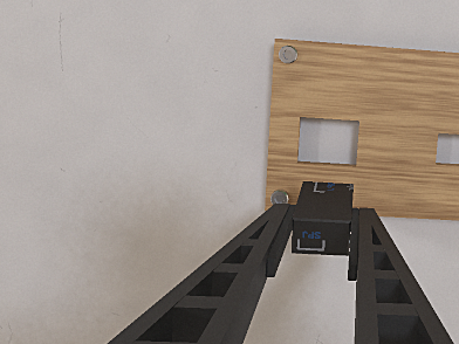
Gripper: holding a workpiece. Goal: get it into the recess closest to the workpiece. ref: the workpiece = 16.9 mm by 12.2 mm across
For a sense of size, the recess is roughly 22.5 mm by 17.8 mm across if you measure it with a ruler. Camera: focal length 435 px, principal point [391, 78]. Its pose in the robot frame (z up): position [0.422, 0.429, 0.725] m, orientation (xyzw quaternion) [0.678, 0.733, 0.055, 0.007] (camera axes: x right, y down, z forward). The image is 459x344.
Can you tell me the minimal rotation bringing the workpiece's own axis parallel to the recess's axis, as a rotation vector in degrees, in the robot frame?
[0, -12, 0]
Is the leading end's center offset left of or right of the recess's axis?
Right
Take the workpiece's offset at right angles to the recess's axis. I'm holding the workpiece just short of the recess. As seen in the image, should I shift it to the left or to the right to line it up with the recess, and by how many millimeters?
To the left, 5 mm
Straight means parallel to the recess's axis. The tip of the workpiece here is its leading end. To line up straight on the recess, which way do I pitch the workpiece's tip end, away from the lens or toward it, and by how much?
Away from the lens, 11.5°
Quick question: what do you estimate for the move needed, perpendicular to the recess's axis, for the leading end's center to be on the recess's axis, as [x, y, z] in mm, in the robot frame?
[-14.6, -2.4, 0.0]
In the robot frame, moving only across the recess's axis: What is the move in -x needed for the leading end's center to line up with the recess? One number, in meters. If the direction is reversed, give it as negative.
0.015
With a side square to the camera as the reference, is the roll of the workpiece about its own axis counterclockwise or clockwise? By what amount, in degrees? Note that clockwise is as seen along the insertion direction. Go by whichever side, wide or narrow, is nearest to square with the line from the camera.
5.7 deg counterclockwise
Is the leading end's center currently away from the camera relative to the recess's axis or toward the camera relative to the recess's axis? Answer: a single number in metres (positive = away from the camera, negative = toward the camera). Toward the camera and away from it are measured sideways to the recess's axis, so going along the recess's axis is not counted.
0.014
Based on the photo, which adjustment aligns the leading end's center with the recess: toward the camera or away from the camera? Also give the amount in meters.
0.014 m toward
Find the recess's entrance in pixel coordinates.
[328, 141]
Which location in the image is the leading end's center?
[327, 197]
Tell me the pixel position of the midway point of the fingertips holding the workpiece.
[324, 213]
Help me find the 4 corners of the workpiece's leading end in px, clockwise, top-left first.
[304, 181], [352, 184], [350, 213], [303, 210]
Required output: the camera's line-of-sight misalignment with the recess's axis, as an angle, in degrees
14.1
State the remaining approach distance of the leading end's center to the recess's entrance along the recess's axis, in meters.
Can't tell exactly when looking along the axis: roughly 0.004 to 0.022 m. A side view would settle it.
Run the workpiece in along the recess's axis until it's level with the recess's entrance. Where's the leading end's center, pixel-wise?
[331, 179]
